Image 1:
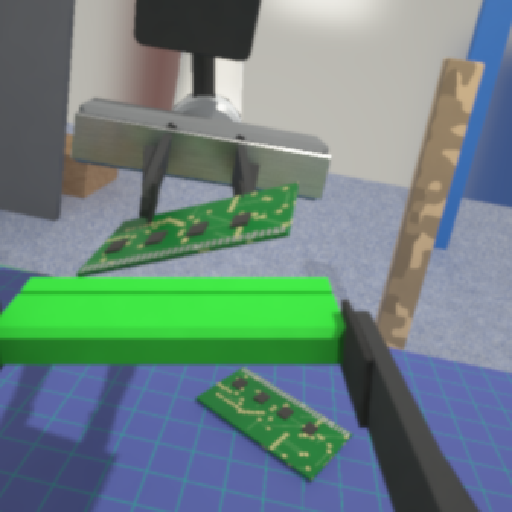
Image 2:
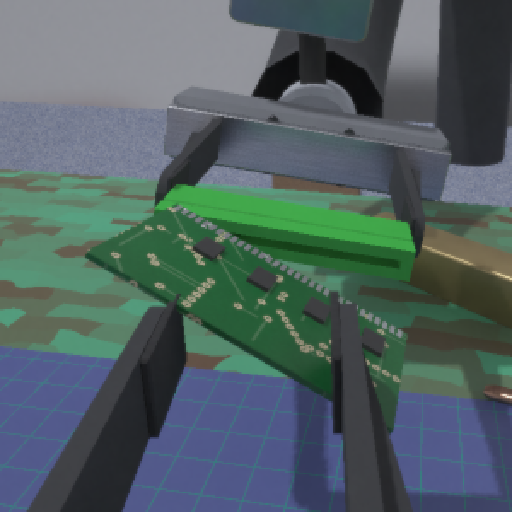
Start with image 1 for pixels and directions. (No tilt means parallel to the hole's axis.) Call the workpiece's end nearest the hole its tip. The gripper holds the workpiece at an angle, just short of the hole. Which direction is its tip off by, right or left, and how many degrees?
Left, 9 degrees
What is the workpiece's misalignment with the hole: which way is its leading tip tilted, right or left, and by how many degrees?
Left, 9 degrees
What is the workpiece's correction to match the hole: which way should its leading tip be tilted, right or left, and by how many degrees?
Right, 9 degrees
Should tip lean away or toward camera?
toward
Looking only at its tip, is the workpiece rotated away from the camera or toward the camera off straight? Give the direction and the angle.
Away from the camera, 6°
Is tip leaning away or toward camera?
away
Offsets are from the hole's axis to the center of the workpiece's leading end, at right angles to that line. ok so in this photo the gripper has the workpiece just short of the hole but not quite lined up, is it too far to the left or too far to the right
too far to the left
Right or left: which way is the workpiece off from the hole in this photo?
It's off to the left.
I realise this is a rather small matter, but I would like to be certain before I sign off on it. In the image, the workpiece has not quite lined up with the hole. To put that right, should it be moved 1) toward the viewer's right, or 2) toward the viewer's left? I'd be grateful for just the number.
1
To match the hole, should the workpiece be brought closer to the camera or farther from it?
Farther
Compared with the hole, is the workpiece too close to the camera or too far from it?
Too close
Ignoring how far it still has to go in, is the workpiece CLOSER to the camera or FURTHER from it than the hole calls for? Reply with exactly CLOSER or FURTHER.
CLOSER
